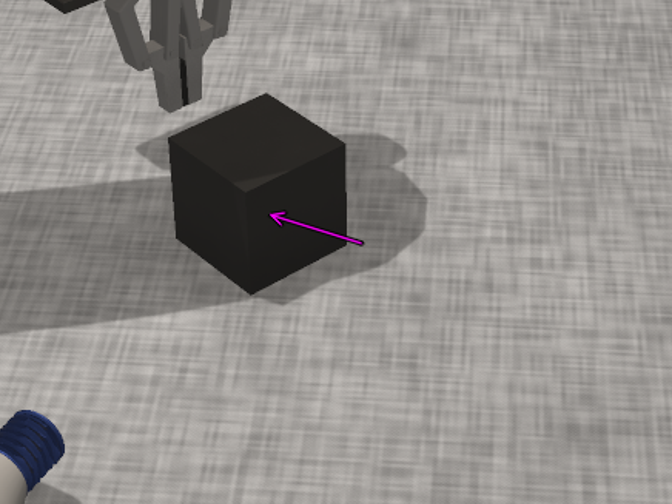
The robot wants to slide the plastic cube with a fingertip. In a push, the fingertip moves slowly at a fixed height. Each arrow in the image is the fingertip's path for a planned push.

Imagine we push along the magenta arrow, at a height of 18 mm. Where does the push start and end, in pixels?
From [361, 243] to [271, 215]

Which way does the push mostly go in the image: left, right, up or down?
left

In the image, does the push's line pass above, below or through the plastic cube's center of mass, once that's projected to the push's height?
Through it

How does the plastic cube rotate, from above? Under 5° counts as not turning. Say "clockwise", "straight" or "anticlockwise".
straight
